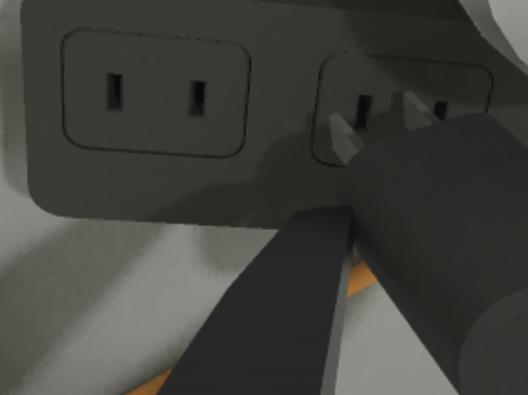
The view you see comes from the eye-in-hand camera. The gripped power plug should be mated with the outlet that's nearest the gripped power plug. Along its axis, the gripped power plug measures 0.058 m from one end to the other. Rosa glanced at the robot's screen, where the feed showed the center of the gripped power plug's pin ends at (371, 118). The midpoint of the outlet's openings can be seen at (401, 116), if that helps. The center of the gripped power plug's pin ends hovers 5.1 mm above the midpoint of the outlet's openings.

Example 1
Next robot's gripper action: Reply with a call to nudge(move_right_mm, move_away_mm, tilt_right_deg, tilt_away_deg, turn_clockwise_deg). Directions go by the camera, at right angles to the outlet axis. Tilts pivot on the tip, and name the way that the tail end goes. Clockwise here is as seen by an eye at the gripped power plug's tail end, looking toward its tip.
nudge(4.9, 3.7, -22, 4, 11)

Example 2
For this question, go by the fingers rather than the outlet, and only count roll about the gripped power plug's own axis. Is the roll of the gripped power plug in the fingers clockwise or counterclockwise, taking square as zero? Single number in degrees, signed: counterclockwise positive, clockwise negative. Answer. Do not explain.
2

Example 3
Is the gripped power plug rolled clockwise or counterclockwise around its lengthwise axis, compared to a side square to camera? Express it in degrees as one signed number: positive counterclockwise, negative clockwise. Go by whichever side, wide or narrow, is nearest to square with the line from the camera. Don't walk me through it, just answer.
-31
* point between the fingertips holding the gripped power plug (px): (495, 217)
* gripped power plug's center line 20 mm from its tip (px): (426, 180)
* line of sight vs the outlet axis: 35 degrees
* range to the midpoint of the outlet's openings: 17.4 cm
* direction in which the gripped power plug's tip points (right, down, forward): [-0.48, -0.40, 0.78]
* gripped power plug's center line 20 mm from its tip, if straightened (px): (376, 199)
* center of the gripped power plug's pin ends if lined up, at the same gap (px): (403, 134)
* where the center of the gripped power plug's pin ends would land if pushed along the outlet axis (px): (370, 100)
